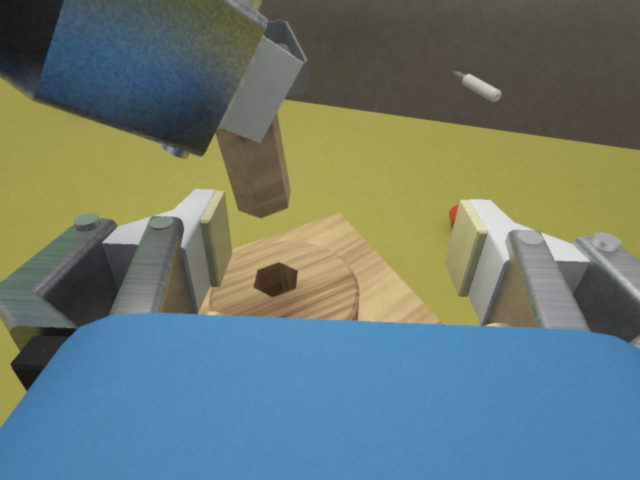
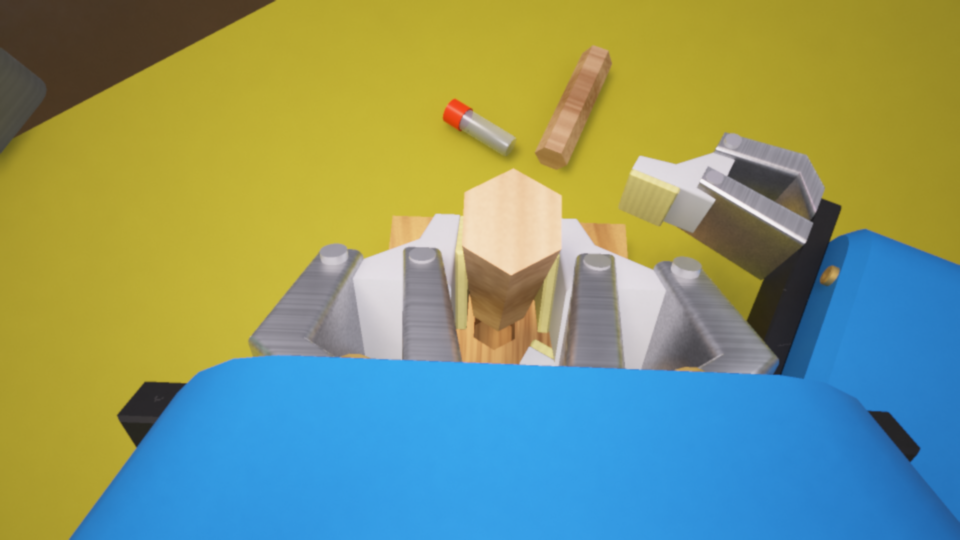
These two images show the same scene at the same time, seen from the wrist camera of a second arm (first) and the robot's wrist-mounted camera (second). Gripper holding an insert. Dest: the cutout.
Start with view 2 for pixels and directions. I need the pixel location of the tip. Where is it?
[498, 302]

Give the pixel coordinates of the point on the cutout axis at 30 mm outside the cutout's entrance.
[497, 306]

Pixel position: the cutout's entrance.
[494, 326]

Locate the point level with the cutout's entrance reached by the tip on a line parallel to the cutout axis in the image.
[494, 326]

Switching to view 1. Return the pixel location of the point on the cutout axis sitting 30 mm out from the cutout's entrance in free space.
[266, 211]

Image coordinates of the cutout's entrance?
[276, 278]

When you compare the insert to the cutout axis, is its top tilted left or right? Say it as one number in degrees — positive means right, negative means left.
-4

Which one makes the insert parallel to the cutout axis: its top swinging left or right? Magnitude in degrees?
Right, 4°

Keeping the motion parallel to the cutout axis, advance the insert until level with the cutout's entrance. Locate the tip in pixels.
[276, 279]

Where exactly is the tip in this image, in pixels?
[265, 200]

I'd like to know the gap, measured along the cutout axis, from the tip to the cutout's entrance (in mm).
34.0 mm

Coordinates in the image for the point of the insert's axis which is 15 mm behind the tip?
[254, 155]
